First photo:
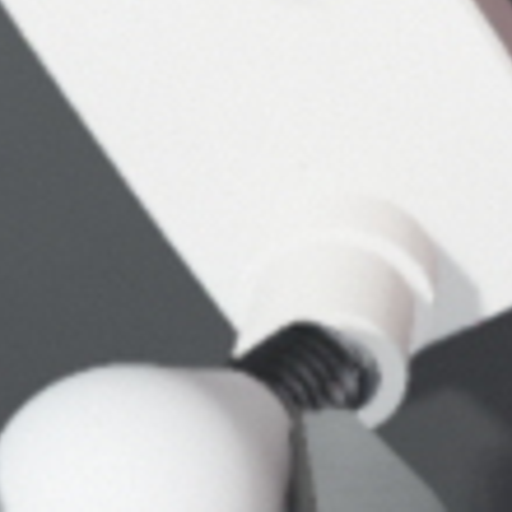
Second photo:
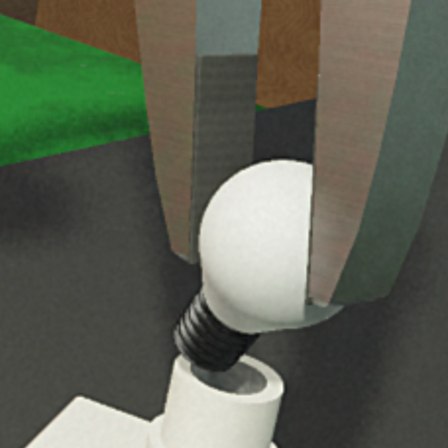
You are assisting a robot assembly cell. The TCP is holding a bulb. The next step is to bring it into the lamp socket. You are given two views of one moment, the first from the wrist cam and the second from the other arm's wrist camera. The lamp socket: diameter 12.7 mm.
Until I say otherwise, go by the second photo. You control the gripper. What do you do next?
Tilt the bulb's back end 19° left and 22° away from the camera, pivoting on its leading end. Shift the bulb 5 mm right and 3 mm away from the camera. Then slide it straight in.
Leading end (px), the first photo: x=322, y=367
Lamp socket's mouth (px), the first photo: x=318, y=375
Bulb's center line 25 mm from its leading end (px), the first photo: x=147, y=491
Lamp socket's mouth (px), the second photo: x=228, y=375
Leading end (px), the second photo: x=204, y=343
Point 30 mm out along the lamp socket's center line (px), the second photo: x=265, y=206
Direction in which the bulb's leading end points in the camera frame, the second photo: [-0.34, 0.66, 0.67]
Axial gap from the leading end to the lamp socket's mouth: 6 mm
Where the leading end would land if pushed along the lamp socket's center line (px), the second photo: x=196, y=377
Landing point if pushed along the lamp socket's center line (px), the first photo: x=329, y=332
